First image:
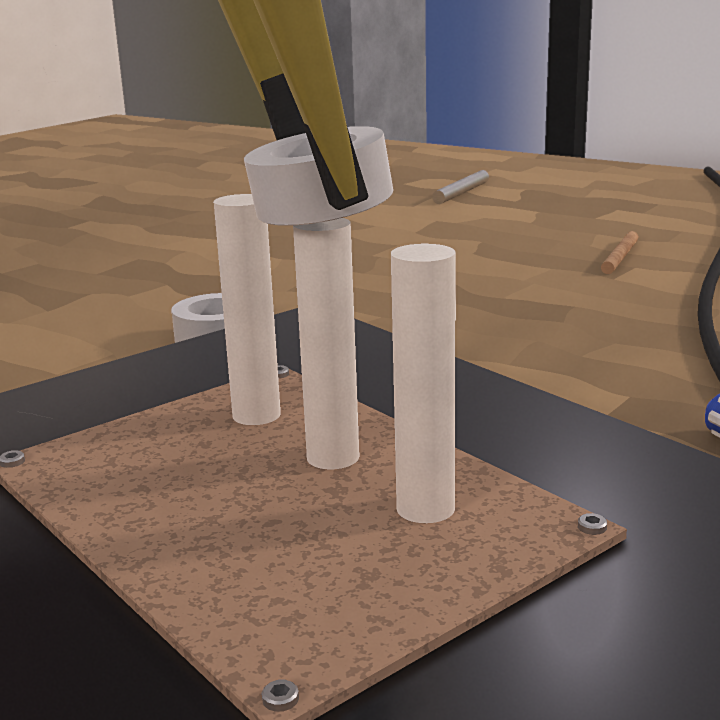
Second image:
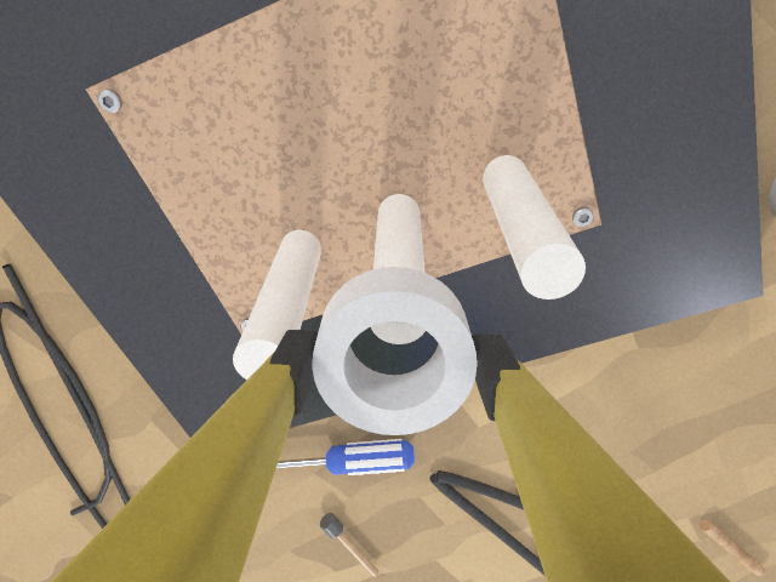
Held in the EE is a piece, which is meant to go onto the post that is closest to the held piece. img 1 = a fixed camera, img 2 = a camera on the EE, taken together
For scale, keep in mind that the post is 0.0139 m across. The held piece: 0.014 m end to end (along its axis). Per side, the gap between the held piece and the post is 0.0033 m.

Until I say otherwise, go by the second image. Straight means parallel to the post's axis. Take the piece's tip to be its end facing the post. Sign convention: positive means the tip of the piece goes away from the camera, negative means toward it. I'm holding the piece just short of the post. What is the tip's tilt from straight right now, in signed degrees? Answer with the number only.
8
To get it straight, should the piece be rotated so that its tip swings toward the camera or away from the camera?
Toward the camera
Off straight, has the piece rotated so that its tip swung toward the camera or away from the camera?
Away from the camera
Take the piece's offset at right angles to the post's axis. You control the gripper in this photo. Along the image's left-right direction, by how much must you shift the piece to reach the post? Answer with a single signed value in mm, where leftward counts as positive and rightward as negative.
-1.1 mm
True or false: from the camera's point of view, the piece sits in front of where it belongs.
False
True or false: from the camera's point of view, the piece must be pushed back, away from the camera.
False
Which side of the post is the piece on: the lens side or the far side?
the far side
